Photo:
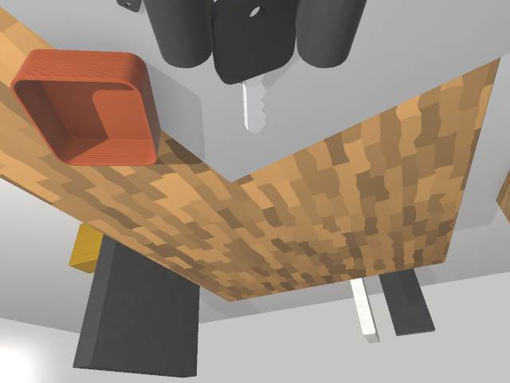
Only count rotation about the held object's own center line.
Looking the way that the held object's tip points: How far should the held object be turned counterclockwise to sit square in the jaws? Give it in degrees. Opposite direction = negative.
-25.8
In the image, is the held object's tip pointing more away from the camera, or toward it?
Away
